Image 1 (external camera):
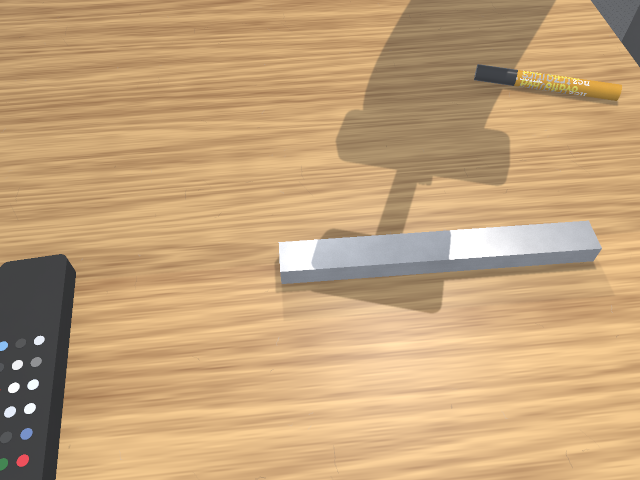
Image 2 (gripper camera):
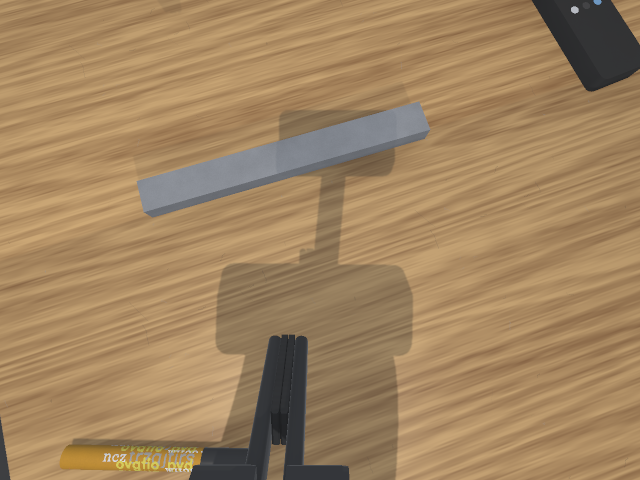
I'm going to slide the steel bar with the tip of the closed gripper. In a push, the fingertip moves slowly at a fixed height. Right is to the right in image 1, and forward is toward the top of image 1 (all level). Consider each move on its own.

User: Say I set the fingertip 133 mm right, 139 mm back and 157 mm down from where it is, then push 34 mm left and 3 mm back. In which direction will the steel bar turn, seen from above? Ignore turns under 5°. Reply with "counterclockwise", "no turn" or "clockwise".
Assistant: no turn

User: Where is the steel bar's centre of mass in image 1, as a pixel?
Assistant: (437, 251)

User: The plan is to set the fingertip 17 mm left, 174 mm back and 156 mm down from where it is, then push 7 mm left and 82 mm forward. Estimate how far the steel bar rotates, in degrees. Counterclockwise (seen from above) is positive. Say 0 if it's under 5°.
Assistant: -18

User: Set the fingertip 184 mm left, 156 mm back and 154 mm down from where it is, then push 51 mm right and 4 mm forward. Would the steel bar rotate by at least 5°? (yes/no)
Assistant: no

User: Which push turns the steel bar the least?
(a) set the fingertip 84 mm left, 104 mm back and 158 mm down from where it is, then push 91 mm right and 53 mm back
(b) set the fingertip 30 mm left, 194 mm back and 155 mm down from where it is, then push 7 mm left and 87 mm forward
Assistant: (a)
